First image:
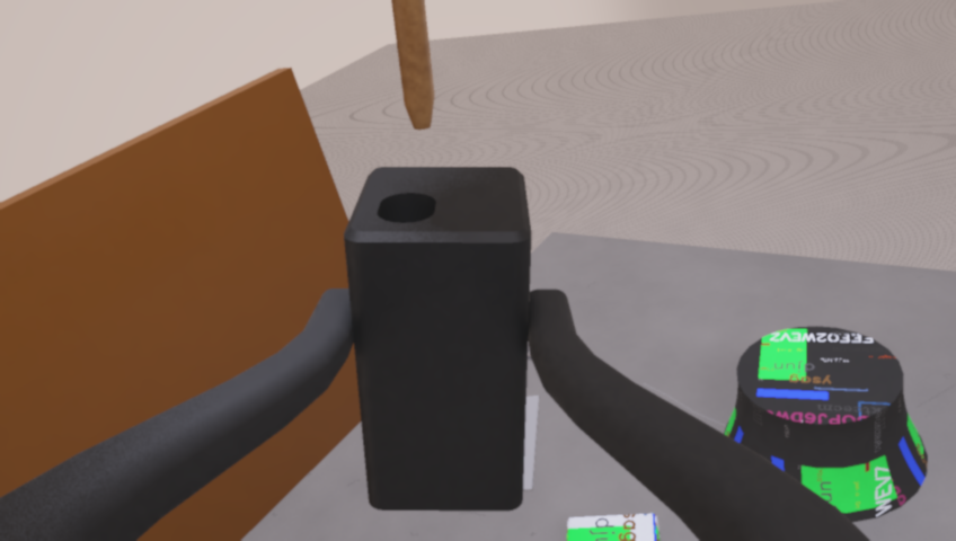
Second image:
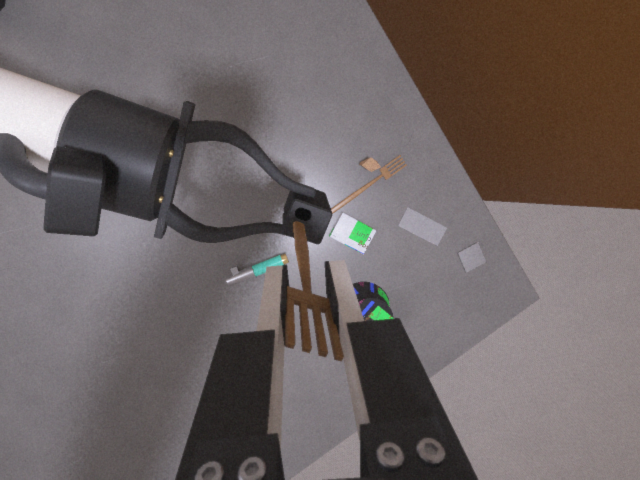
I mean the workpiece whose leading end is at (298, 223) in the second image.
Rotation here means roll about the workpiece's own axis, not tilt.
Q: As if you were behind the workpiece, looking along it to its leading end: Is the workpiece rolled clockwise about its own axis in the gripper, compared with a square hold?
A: yes

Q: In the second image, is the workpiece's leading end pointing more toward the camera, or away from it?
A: away

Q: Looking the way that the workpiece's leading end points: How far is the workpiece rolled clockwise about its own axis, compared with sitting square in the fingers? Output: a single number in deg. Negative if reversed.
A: 24

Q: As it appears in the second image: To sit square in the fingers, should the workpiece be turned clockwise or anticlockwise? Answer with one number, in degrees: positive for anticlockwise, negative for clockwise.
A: 24
